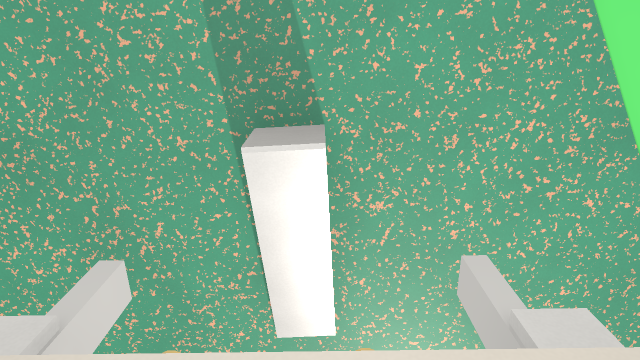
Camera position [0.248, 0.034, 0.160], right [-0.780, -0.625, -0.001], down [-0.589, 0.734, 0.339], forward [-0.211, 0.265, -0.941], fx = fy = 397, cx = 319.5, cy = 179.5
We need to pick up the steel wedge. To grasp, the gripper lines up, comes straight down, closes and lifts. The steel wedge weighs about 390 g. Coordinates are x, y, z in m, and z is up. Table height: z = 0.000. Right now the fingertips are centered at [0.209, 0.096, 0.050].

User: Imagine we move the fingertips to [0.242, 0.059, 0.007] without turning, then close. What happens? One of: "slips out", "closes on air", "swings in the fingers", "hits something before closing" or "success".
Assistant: closes on air
